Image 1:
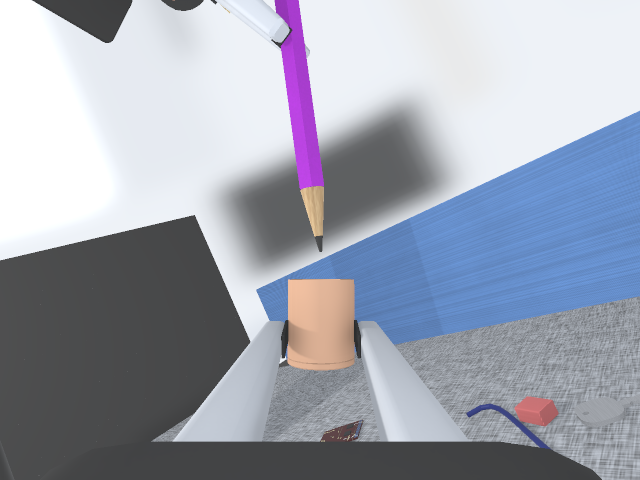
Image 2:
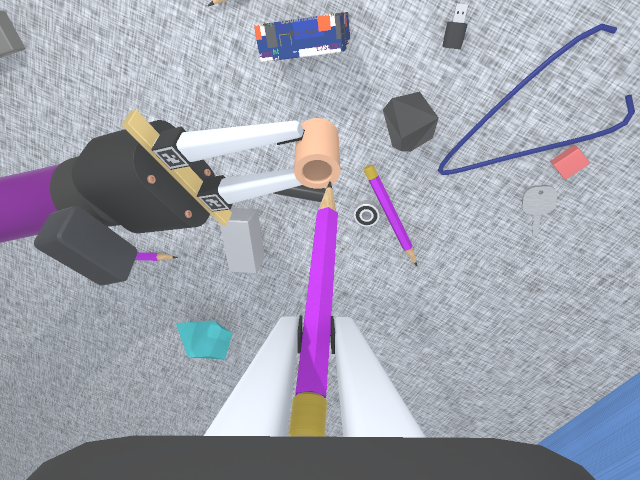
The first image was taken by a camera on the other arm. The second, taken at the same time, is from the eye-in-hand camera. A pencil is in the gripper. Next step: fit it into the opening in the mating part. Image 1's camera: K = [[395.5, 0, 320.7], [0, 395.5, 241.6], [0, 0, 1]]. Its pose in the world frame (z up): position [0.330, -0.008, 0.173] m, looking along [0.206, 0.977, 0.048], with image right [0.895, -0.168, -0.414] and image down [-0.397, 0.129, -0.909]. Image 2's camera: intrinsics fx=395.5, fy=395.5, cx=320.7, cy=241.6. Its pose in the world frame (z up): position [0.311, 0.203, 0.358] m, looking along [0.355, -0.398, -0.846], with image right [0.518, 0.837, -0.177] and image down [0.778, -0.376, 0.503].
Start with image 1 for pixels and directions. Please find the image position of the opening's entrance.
[321, 279]
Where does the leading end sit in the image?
[320, 252]
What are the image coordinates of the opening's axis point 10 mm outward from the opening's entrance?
[321, 251]
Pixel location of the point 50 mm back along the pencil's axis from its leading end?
[303, 124]
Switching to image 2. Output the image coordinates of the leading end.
[330, 182]
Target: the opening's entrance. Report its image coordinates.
[317, 172]
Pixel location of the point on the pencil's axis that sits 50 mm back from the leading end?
[323, 258]
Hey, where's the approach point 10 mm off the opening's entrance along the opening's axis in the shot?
[317, 185]
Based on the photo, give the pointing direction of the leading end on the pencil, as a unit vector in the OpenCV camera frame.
[0.07, -0.72, 0.69]
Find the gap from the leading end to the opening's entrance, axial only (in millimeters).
10.3 mm
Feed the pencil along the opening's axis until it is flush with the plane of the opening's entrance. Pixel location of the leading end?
[329, 167]
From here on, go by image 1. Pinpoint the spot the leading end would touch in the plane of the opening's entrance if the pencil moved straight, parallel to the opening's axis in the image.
[320, 279]
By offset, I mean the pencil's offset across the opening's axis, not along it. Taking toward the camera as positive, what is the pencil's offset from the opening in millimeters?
-7.0 mm
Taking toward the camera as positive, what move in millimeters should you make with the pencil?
7.0 mm
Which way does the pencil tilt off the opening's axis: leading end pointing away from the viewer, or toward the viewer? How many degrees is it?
Away, 2°
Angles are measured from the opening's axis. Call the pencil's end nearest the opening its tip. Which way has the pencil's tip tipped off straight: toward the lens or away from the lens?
Away from the lens, by 2°.
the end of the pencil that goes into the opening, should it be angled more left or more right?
left
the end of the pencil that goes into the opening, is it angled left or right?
right
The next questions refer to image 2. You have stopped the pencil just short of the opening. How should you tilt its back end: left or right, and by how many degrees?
Right, 4°
